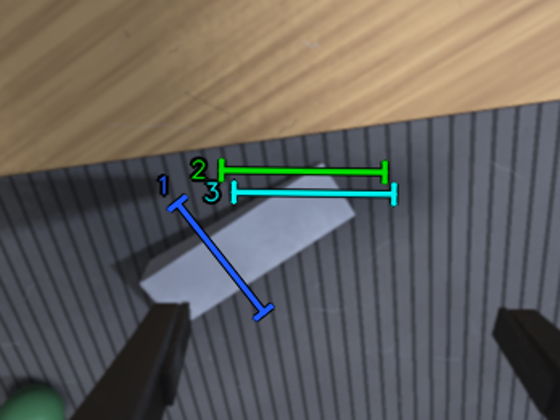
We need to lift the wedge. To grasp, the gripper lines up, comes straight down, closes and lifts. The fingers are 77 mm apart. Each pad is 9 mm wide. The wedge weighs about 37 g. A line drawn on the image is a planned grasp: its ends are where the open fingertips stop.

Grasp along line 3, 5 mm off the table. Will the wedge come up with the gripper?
No
